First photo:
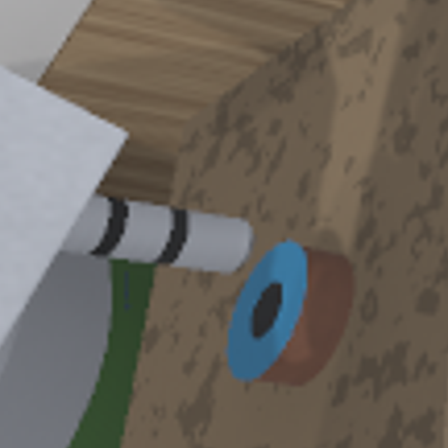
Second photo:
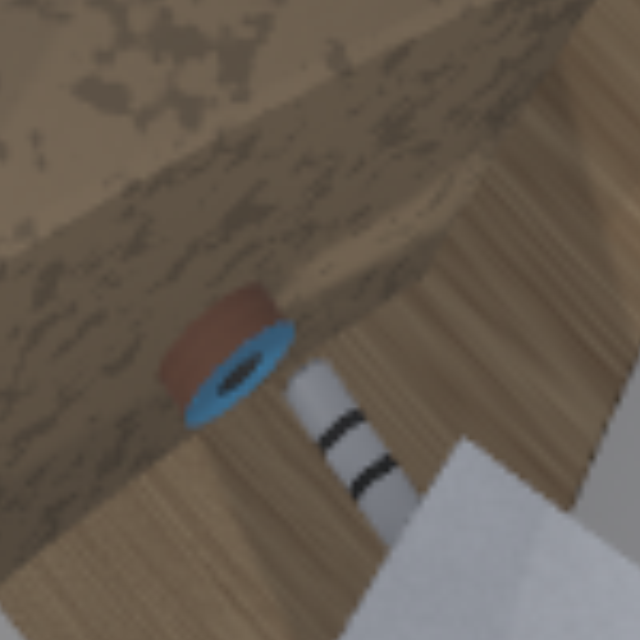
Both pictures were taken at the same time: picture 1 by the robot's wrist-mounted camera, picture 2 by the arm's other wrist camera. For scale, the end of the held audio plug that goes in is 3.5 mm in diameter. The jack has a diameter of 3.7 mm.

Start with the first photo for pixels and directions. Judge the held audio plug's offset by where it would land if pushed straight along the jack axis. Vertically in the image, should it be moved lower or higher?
Lower
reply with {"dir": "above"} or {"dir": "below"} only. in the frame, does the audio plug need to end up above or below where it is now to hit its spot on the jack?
{"dir": "below"}
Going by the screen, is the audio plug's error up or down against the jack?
The error is up on the screen.
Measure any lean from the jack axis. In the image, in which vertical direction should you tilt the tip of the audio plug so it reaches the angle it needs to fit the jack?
Down
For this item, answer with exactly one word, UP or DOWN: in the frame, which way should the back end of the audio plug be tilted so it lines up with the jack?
UP
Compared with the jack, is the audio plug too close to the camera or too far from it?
Too far
